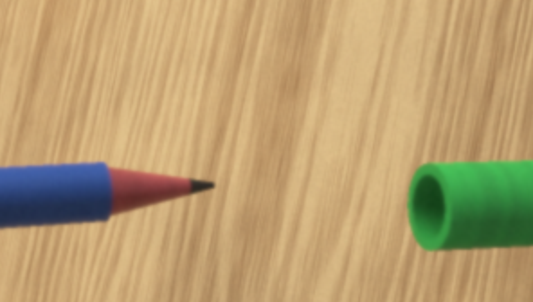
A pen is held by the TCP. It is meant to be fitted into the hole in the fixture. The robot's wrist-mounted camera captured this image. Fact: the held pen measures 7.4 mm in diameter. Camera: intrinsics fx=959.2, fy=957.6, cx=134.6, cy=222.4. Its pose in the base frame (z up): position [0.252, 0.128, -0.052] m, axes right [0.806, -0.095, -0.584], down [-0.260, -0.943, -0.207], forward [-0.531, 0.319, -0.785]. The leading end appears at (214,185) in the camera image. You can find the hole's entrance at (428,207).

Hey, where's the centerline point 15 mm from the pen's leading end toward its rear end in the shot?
(100,192)
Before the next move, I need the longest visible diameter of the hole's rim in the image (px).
66
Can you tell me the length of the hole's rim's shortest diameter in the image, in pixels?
33
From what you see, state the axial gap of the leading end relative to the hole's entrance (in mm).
23
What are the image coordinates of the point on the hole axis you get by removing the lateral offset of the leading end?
(245,213)
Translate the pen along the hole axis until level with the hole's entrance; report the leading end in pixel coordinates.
(381,180)
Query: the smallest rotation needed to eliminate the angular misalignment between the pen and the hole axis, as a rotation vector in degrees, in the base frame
[-2, -4, -2]
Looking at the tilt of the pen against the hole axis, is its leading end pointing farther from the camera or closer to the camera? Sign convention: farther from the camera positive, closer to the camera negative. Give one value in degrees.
+5
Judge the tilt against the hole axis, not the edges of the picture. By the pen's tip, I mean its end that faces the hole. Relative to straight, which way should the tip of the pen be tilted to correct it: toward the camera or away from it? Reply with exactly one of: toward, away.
toward
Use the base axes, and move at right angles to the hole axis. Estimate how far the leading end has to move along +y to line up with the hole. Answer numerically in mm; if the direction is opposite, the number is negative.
-8
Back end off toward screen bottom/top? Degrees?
Toward screen bottom, 2°
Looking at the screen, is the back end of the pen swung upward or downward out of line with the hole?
downward
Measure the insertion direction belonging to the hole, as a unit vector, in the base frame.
[0.70, 0.00, -0.72]
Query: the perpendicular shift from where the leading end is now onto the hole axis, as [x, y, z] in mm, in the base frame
[7.4, -7.6, 7.1]
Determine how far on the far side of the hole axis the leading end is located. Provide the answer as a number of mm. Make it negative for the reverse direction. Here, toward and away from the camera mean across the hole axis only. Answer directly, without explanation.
+12
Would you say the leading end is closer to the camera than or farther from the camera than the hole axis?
farther
